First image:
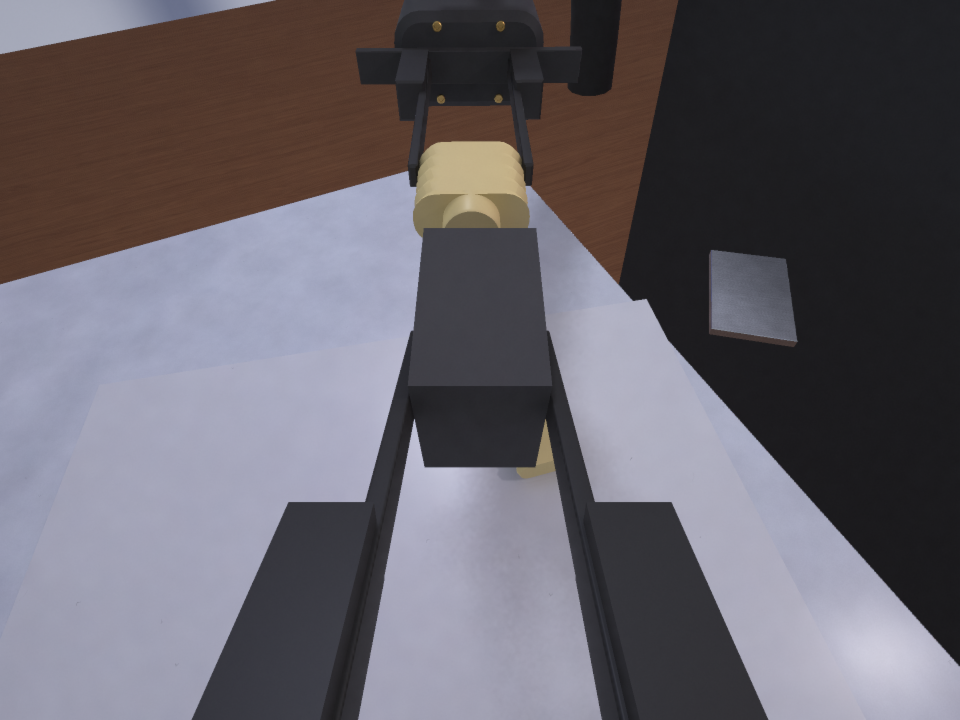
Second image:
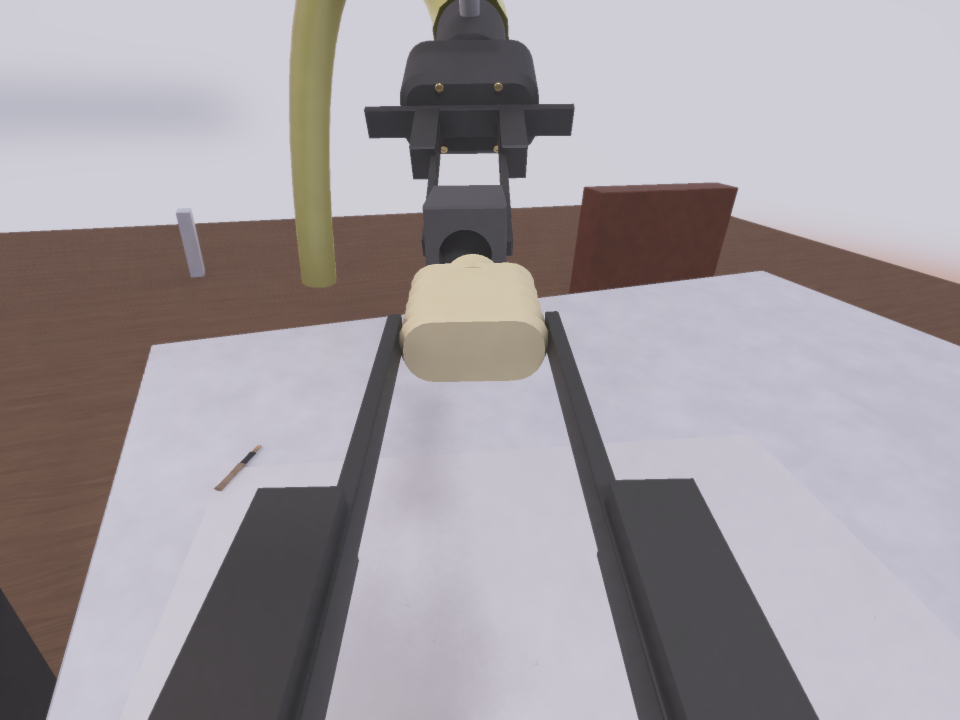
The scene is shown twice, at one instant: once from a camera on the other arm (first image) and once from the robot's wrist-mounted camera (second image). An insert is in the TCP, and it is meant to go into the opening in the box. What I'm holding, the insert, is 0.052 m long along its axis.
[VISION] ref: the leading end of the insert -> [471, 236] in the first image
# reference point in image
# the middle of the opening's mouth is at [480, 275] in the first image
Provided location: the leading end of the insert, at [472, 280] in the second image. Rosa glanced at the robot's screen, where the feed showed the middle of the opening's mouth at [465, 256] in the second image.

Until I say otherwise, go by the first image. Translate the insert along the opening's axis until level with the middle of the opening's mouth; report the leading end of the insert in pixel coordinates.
[470, 281]

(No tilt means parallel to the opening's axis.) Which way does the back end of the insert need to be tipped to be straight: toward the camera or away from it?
The back end needs to be tipped toward the camera.

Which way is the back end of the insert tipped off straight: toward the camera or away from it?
The back end is tipped away from the camera.

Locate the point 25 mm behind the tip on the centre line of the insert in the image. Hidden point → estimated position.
[471, 198]

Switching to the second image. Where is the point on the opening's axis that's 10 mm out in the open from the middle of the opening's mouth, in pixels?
[464, 263]

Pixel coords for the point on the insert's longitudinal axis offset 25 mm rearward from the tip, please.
[473, 310]

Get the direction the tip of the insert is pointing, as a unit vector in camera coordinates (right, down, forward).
[-0.02, -0.52, 0.85]

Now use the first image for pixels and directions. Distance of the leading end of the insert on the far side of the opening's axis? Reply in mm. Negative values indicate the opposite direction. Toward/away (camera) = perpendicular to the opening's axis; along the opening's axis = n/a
3

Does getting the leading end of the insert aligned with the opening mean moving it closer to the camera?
Yes

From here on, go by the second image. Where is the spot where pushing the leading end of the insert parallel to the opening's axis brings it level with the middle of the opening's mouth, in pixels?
[473, 263]

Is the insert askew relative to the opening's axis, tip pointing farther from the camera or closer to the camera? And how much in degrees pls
4.8° closer

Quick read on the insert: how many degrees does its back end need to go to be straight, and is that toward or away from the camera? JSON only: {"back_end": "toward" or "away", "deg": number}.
{"back_end": "toward", "deg": 4.8}

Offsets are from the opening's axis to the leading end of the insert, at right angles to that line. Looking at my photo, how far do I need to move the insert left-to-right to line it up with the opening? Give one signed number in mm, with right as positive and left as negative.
-3 mm

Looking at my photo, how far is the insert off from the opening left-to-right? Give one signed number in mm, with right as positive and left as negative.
+3 mm
